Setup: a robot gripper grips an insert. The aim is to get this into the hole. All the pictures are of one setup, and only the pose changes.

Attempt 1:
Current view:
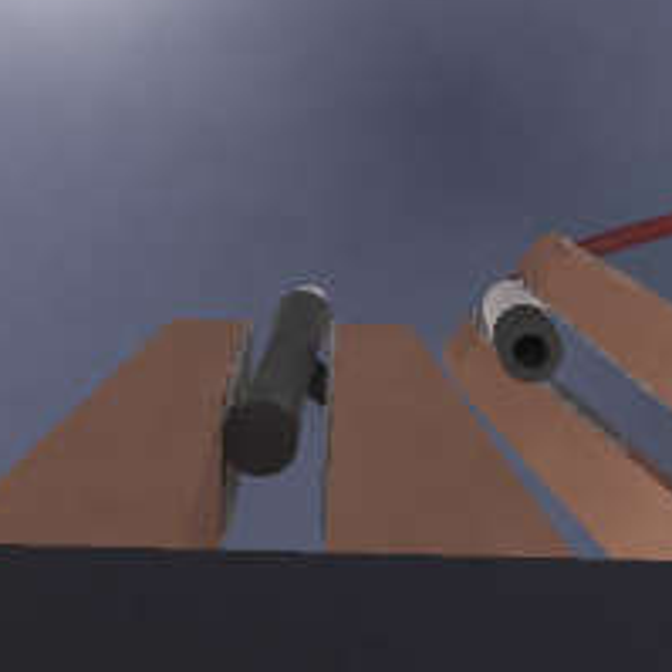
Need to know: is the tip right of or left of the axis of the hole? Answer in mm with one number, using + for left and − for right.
25.5

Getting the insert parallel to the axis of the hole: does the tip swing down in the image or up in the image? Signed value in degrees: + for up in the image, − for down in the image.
1.1

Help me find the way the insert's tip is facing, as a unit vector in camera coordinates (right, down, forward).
[0.04, -0.15, 0.99]

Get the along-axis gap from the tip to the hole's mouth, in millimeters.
12.8 mm

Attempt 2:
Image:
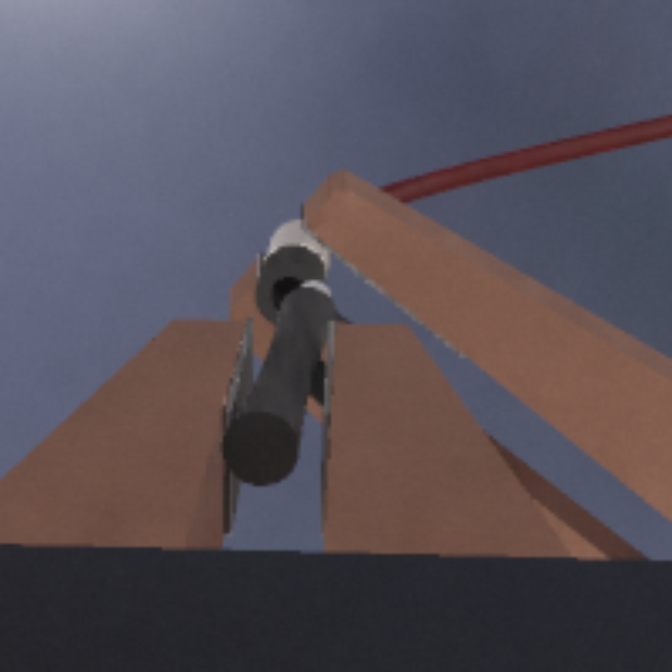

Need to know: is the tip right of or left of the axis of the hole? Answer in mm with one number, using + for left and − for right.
-2.9

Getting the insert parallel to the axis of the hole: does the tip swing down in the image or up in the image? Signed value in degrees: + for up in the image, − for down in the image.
1.5

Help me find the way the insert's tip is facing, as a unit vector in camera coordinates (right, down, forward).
[0.05, -0.18, 0.98]

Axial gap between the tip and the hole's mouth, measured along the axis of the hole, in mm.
Hard to tell when looking along the axis: probably 0 to 16 mm. A look from the side would settle it.

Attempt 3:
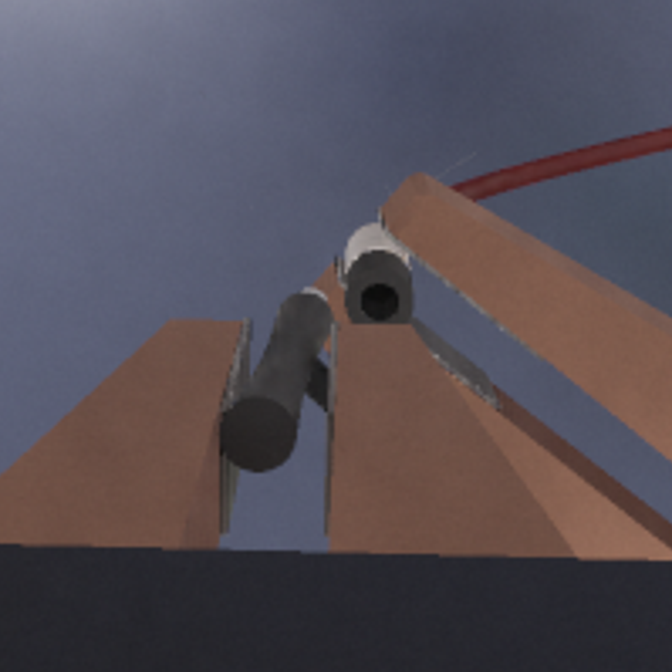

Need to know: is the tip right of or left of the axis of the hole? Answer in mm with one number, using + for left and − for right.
7.4

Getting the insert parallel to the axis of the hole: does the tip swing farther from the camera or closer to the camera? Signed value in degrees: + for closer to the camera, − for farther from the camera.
4.3

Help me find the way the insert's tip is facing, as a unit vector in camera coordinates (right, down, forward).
[0.05, -0.14, 0.99]

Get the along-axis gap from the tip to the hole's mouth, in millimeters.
1.6 mm

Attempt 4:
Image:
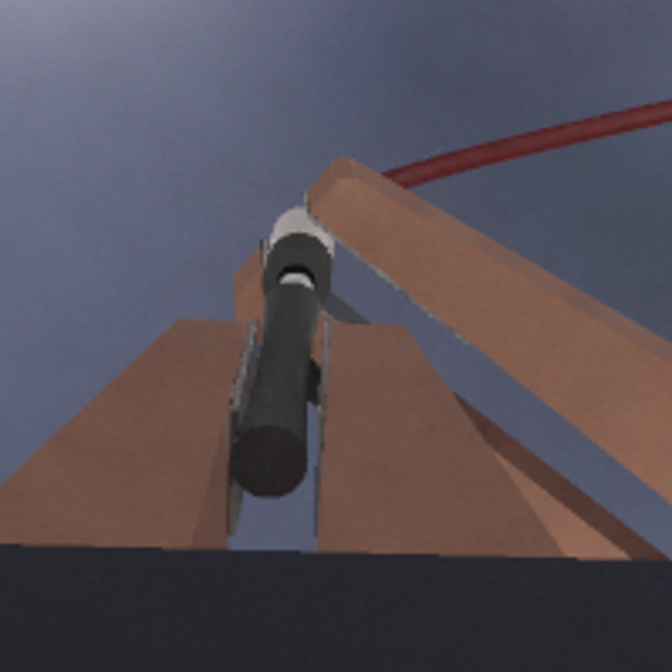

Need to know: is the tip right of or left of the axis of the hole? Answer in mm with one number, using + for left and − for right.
0.0

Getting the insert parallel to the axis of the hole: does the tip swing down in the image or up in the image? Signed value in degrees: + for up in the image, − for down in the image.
0.0

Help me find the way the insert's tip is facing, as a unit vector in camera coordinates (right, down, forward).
[0.00, -0.22, 0.98]

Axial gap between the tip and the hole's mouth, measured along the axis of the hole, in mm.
Hard to tell when looking along the axis: probably 0 to 15 mm. A look from the side would settle it.

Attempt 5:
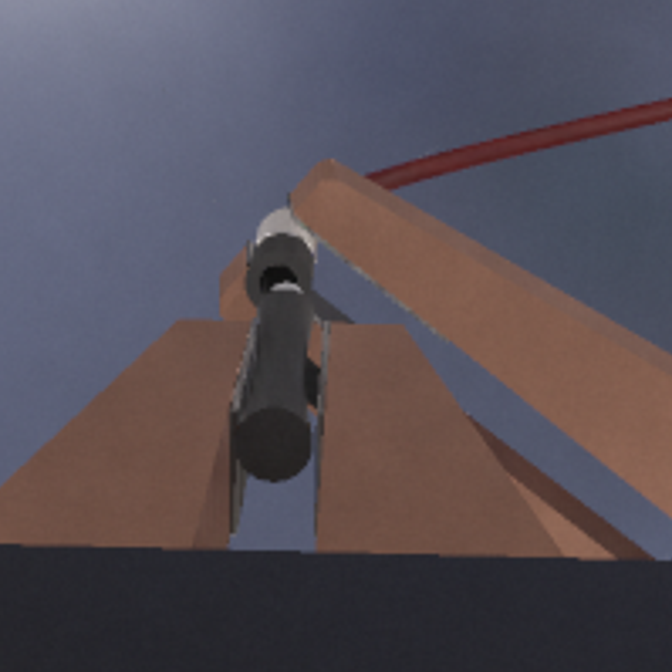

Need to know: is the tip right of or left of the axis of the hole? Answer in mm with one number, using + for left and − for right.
-1.2

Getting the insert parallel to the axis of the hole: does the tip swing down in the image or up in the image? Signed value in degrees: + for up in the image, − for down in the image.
2.7

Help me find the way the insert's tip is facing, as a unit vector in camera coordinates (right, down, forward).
[-0.03, -0.17, 0.98]

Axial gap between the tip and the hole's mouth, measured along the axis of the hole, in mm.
Hard to tell when looking along the axis: probably 1 to 19 mm. A look from the side would settle it.

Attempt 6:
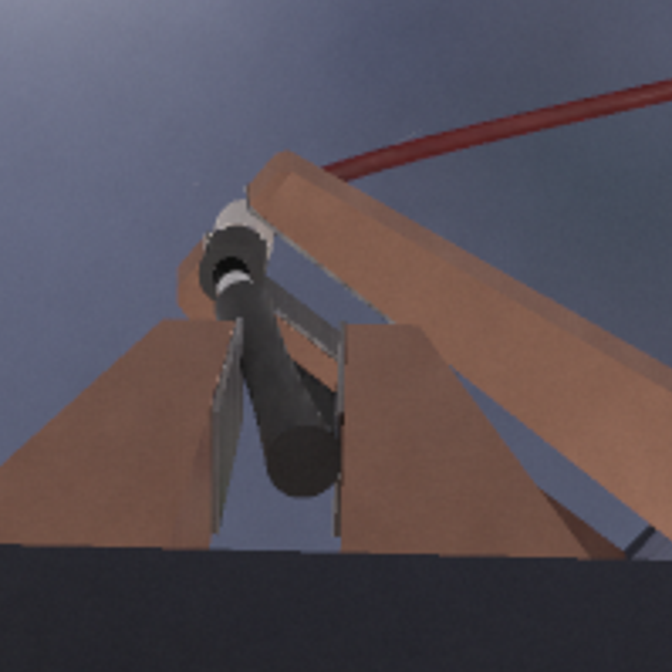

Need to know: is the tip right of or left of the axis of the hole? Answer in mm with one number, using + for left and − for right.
-0.9

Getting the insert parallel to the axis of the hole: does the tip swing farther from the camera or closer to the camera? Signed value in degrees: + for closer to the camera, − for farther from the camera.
3.4

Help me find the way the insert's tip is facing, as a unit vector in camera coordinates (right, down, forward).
[-0.18, -0.22, 0.96]

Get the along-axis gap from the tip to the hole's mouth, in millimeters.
9.7 mm

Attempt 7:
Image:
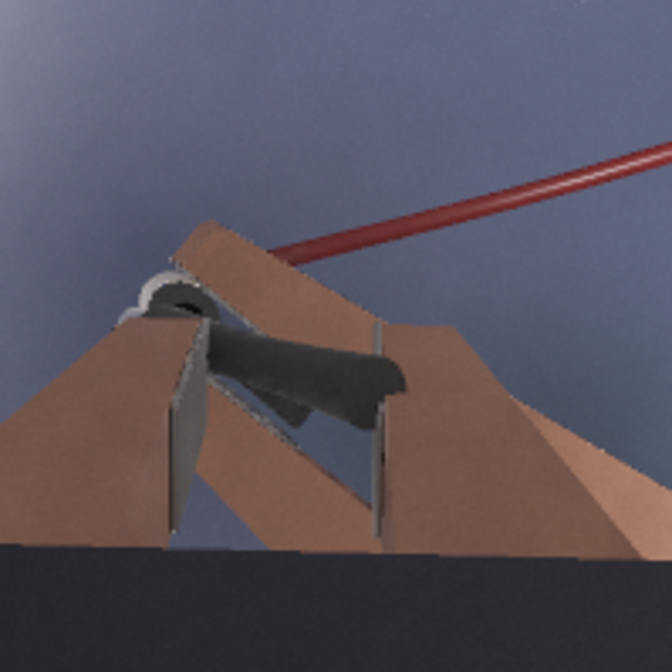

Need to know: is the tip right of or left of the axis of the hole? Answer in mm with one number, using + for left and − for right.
5.5

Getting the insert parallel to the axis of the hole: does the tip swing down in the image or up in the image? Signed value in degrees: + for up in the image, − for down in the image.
-0.5

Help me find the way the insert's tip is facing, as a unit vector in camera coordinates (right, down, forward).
[-0.50, -0.05, 0.87]

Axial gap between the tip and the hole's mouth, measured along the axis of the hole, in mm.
Hard to tell when looking along the axis: probably 0 to 13 mm. A look from the side would settle it.

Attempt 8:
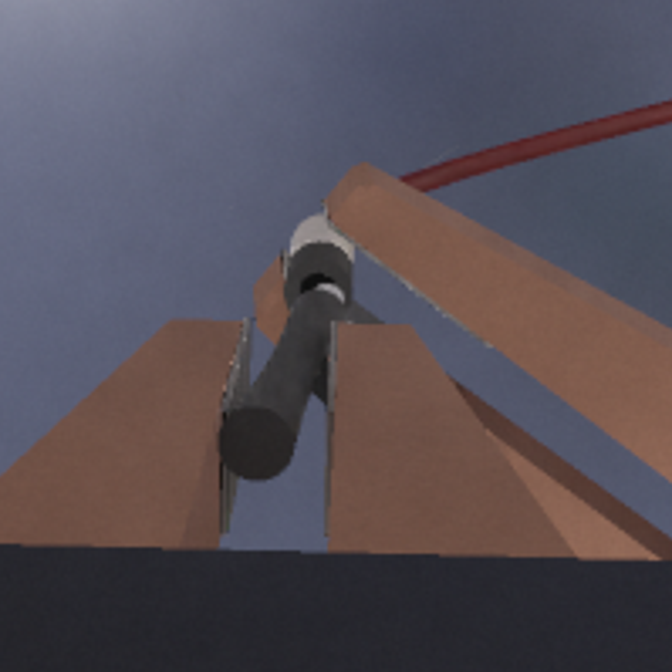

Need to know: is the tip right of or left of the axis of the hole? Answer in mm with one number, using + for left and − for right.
-1.0

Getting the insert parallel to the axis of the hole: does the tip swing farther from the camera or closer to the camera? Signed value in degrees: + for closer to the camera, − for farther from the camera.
2.4

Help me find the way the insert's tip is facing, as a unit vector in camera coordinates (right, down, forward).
[0.09, -0.17, 0.98]

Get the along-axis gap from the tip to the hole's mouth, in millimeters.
1.7 mm
